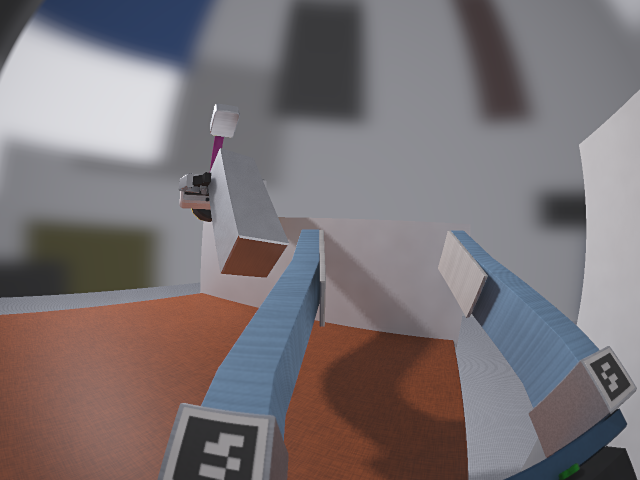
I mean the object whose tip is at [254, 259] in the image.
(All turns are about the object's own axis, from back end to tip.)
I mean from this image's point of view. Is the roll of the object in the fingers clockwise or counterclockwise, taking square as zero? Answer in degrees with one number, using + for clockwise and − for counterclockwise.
10

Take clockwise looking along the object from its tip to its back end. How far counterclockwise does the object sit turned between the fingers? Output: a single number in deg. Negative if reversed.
-10
